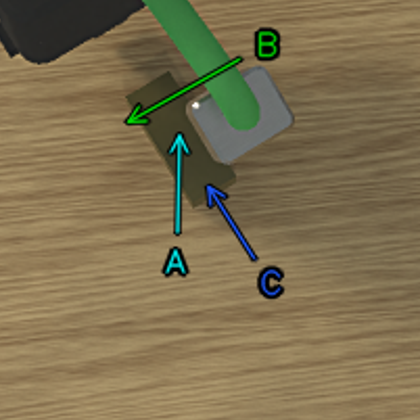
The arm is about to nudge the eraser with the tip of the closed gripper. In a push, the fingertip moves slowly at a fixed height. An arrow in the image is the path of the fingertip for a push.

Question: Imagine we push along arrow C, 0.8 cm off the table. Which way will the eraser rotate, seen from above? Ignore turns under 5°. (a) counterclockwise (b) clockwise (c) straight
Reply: c

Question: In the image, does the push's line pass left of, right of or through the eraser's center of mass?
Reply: Through it

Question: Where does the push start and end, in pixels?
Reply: From [254, 258] to [208, 186]
